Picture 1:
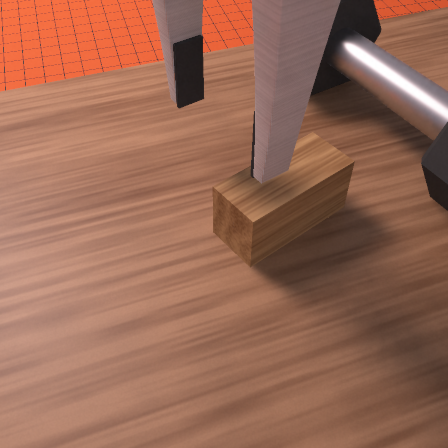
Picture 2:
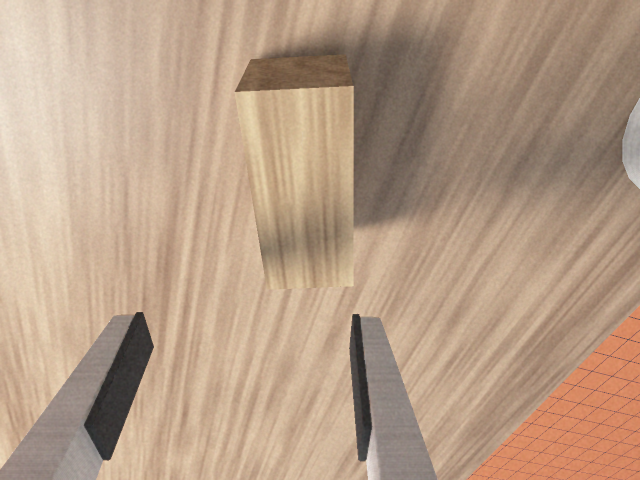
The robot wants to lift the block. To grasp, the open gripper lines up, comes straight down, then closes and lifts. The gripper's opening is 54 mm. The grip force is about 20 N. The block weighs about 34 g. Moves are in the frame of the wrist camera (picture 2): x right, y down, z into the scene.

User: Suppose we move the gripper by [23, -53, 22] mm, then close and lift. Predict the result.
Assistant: It's held firmly, and lifts cleanly.

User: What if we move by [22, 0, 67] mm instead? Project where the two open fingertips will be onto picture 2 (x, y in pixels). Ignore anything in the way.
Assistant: [264, 296] and [391, 297]

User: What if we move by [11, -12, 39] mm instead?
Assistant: [223, 273] and [374, 274]

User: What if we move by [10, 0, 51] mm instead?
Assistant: [228, 301] and [367, 303]

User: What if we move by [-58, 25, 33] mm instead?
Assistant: [18, 380] and [176, 381]
